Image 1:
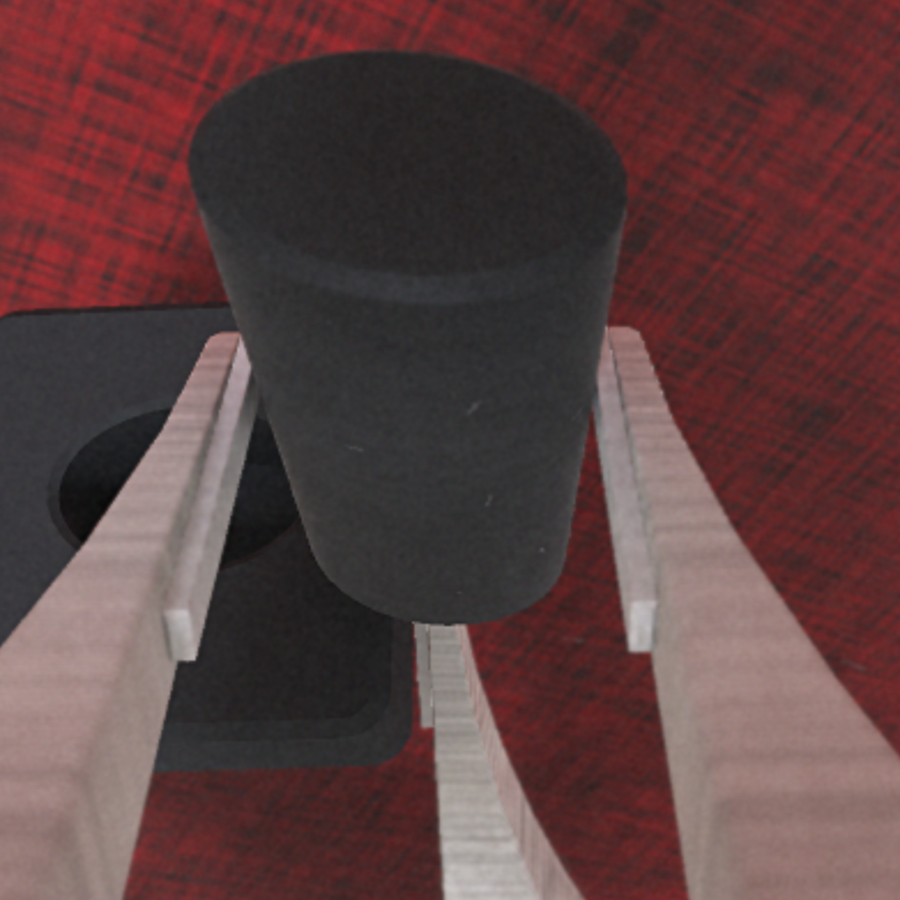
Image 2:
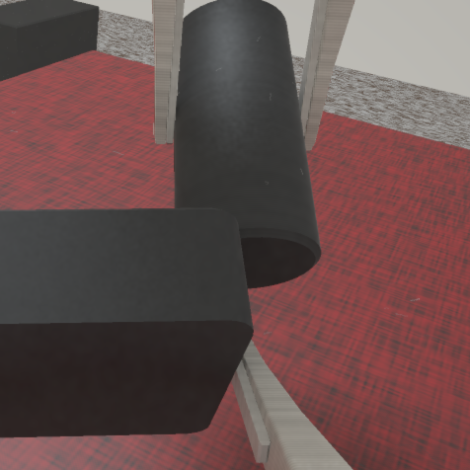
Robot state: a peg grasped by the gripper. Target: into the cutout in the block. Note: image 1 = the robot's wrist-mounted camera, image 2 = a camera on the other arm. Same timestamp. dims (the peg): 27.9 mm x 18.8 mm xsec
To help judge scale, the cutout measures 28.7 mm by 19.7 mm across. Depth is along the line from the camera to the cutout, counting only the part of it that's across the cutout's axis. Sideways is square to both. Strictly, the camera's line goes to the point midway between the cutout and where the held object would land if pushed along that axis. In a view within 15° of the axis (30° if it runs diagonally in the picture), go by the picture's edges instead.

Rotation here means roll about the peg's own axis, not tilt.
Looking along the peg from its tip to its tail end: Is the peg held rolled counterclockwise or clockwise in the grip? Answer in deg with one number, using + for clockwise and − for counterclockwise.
-9.3

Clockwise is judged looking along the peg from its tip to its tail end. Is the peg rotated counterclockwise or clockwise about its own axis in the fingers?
Counterclockwise
